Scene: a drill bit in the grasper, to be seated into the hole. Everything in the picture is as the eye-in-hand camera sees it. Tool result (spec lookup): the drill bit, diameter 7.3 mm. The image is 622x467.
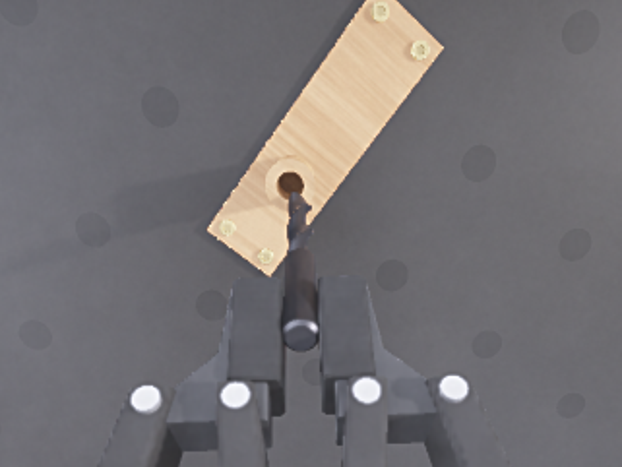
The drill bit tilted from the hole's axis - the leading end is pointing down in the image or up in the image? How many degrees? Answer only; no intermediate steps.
up, 12°
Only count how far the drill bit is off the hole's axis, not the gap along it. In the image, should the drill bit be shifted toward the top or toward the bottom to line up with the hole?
Toward the top
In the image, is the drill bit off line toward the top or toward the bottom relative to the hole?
Toward the bottom
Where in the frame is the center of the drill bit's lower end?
[300, 201]
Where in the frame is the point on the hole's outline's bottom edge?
[290, 200]
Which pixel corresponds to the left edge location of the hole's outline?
[276, 185]
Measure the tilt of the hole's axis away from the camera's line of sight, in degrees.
6°
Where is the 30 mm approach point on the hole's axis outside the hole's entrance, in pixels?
[286, 197]
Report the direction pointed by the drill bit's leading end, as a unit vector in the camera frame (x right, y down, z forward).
[-0.05, -0.59, 0.81]
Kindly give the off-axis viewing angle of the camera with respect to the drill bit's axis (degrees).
19°
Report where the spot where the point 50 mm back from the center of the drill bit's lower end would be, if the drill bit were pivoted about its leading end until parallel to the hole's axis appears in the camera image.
[297, 230]
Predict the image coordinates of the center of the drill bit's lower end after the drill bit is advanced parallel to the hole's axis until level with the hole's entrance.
[300, 201]
